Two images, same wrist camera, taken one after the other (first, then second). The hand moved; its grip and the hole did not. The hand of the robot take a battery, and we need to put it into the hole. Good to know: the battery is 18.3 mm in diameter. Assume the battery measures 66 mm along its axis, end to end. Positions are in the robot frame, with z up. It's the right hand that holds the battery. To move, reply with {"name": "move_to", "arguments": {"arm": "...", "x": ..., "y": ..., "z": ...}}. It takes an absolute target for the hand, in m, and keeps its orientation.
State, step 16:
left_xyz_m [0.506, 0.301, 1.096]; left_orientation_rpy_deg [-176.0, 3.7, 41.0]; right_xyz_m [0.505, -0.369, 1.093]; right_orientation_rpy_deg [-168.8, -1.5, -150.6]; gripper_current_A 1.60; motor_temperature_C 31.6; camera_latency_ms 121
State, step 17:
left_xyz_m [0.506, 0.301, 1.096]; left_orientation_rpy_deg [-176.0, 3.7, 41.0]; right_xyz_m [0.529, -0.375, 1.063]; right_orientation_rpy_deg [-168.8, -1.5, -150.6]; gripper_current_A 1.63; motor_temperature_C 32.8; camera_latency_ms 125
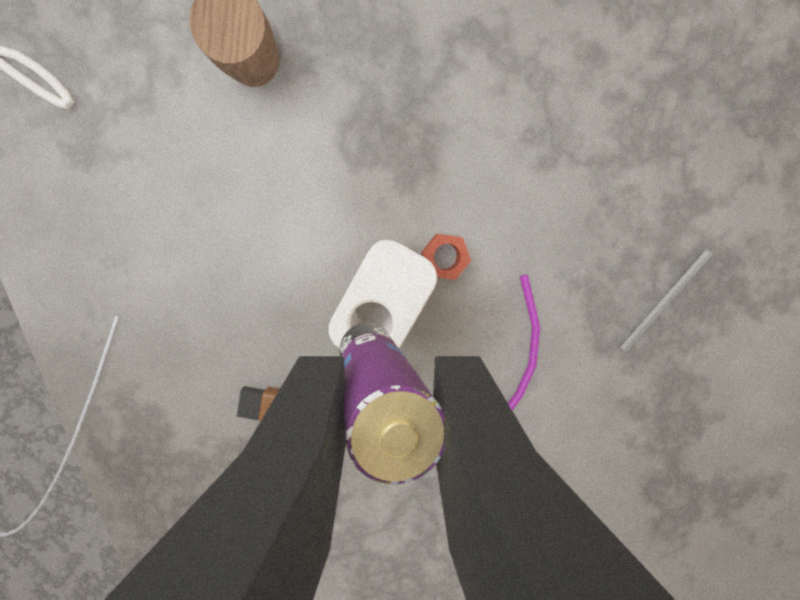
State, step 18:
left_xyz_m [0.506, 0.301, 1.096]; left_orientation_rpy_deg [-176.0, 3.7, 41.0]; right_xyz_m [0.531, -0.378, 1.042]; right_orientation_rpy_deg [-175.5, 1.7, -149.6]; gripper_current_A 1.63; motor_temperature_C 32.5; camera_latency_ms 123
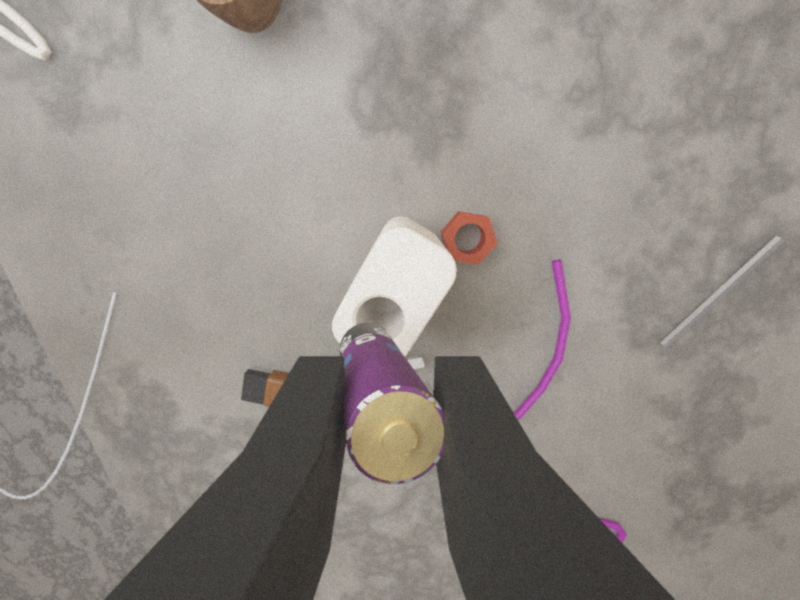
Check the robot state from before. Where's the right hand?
[0.531, -0.378, 1.042]

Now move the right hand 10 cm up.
{"name": "move_to", "arguments": {"arm": "right", "x": 0.531, "y": -0.378, "z": 1.142}}
